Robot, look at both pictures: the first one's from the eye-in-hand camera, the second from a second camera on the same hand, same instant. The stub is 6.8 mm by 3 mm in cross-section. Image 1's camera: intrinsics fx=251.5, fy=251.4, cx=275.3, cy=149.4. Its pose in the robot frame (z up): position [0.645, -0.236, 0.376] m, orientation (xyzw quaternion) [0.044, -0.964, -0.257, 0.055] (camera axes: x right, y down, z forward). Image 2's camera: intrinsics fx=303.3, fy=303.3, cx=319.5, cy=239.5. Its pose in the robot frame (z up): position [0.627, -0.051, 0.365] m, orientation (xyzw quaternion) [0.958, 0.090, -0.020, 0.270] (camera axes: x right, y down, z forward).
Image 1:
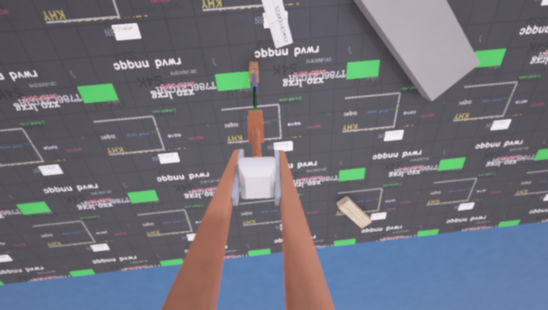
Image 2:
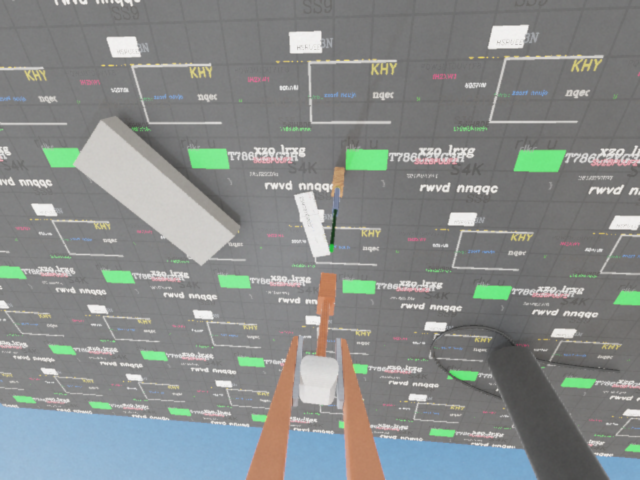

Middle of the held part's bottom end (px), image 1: (255, 119)
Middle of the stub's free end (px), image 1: (255, 110)
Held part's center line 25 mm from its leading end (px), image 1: (256, 136)
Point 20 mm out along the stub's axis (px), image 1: (255, 120)
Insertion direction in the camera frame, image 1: [-0.08, -0.50, 0.86]
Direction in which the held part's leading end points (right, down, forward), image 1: [-0.08, -0.50, 0.86]
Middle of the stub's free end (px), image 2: (331, 248)
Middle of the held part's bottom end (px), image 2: (328, 281)
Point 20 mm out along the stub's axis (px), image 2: (329, 265)
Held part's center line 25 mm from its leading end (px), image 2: (325, 310)
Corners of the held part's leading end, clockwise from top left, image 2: (321, 272), (336, 273), (334, 290), (319, 288)
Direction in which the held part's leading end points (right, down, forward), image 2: [0.09, -0.52, 0.85]
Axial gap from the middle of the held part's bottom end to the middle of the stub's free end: 29.5 mm
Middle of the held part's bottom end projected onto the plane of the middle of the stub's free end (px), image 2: (330, 254)
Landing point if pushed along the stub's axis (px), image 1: (254, 104)
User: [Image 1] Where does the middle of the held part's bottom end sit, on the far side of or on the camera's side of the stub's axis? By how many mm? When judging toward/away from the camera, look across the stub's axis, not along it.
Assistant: 5.3 mm to the camera's side
